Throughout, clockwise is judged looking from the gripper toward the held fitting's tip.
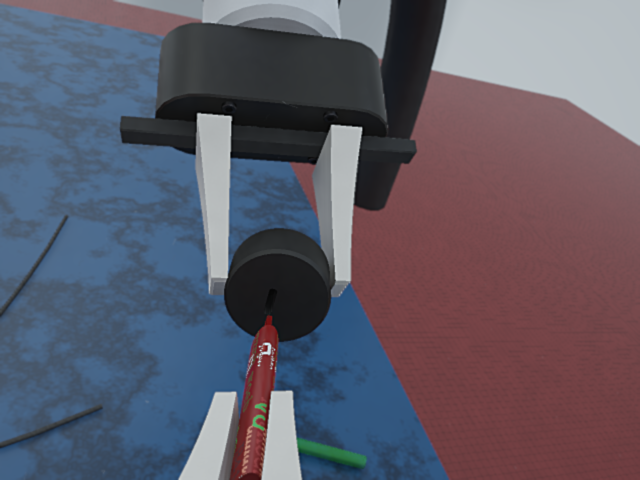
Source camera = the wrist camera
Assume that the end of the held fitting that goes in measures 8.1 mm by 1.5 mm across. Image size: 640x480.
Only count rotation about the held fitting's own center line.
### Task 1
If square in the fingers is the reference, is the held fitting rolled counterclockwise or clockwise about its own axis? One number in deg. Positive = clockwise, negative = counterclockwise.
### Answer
15
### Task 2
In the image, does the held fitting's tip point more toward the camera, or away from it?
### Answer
away
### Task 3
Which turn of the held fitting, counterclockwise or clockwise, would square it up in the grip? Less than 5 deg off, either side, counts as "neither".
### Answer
counterclockwise
